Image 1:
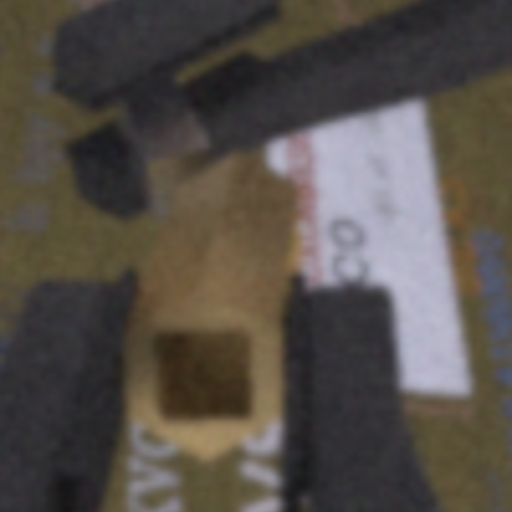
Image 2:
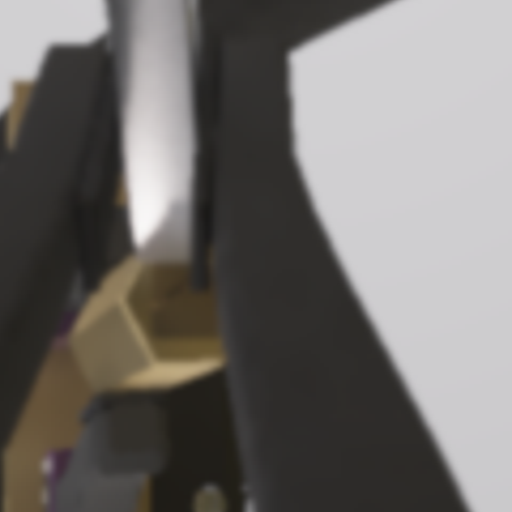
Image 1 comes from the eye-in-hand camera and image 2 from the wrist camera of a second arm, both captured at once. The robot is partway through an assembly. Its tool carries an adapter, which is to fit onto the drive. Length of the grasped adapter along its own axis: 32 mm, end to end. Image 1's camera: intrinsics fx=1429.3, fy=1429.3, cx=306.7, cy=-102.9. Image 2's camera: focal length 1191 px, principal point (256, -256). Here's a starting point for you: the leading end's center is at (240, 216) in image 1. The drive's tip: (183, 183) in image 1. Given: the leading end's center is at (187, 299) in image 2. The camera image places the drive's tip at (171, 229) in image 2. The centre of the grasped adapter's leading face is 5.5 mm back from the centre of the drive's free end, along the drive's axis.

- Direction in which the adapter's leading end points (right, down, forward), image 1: [0.03, -0.13, 0.99]
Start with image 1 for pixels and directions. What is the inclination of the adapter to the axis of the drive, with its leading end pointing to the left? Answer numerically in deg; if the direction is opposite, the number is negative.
-13
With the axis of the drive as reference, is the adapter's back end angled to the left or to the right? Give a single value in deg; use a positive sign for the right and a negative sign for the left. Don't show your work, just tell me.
-13
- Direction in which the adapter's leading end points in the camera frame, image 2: [0.28, -0.52, -0.81]
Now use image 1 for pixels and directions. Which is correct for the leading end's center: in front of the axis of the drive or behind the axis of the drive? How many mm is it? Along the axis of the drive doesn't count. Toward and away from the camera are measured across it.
2.4 mm behind
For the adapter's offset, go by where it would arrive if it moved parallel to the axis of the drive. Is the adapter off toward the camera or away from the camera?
away from the camera
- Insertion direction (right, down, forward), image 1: [-0.31, -0.35, 0.88]
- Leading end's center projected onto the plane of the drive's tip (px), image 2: (185, 269)
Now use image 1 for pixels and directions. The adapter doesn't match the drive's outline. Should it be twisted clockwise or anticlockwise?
anticlockwise
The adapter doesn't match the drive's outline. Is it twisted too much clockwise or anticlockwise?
clockwise
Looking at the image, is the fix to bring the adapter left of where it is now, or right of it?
The fix is to bring it left.
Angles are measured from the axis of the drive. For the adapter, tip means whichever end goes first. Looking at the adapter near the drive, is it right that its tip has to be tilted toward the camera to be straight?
Yes
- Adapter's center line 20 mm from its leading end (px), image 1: (220, 305)
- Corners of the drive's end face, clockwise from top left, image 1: (146, 163), (212, 146), (219, 202), (155, 219)
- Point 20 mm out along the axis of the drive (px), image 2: (180, 331)
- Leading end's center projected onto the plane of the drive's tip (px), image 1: (225, 185)
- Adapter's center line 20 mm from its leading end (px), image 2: (144, 326)
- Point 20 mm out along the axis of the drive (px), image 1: (241, 311)
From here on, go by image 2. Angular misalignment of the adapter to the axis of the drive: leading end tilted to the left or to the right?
Right
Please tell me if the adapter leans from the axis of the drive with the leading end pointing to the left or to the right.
Right
